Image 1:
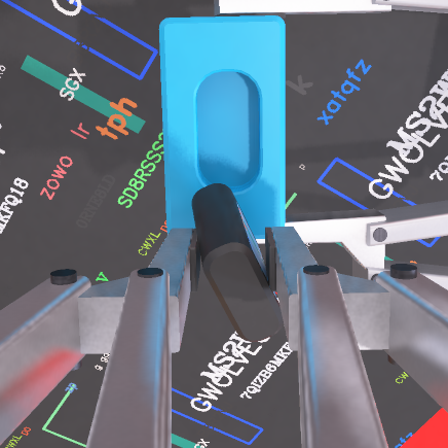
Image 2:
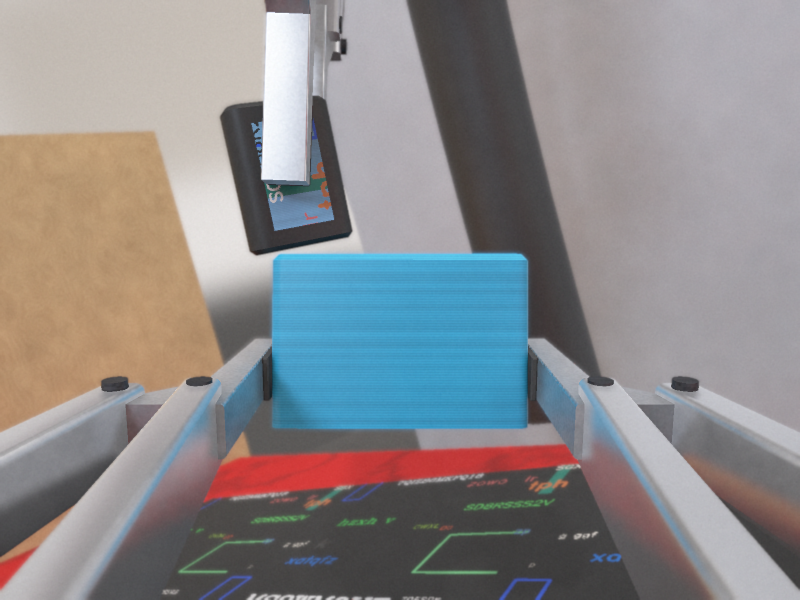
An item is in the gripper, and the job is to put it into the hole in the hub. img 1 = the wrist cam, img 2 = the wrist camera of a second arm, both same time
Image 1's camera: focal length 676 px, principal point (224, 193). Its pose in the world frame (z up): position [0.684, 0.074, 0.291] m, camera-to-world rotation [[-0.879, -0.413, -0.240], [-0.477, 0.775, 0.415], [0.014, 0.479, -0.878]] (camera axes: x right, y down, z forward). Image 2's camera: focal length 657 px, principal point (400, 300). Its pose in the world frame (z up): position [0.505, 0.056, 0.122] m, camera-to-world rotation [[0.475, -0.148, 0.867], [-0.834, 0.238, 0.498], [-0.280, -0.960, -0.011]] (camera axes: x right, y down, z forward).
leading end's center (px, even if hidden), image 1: (225, 225)
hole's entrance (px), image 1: (228, 133)
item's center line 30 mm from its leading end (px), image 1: (241, 284)
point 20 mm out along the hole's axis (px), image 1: (228, 144)
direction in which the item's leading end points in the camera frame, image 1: [-0.12, -0.39, 0.91]
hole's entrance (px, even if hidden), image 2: (399, 257)
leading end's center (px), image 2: (303, 246)
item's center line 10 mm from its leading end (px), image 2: (294, 206)
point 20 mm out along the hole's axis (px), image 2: (399, 176)
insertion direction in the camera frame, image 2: [0.00, 1.00, 0.00]
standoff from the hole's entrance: 2.8 mm
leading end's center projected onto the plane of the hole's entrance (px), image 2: (303, 258)
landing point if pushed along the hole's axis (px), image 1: (225, 222)

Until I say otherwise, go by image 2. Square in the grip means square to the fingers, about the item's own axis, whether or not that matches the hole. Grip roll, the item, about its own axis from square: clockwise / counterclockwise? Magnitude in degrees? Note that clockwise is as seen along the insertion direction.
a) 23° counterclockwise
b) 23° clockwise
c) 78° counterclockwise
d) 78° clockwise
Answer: a

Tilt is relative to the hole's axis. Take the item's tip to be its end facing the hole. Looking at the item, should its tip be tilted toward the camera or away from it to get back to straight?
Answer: toward

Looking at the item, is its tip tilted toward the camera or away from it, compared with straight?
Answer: away

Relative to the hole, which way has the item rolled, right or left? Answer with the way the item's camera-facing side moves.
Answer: right

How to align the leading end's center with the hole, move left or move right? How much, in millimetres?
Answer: right, 23.7 mm

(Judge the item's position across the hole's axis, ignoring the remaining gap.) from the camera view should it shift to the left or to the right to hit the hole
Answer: to the right

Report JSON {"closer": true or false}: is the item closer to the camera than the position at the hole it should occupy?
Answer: {"closer": false}

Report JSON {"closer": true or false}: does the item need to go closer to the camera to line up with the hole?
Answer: {"closer": true}

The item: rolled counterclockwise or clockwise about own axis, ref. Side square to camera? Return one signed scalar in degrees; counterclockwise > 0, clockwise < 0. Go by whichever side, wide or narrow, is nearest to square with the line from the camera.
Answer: 16

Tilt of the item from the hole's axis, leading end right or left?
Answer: right

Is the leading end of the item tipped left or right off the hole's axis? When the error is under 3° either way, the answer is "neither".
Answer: right
